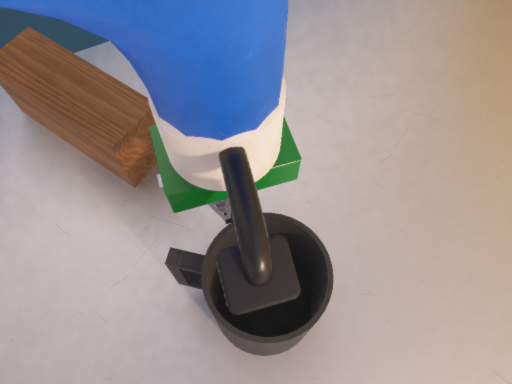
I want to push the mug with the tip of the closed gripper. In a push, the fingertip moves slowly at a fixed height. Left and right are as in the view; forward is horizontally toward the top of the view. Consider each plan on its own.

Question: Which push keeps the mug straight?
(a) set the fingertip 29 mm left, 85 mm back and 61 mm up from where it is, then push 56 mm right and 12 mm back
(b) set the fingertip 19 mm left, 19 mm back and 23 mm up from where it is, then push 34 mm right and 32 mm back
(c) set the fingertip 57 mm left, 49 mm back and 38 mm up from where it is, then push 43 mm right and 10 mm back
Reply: (c)
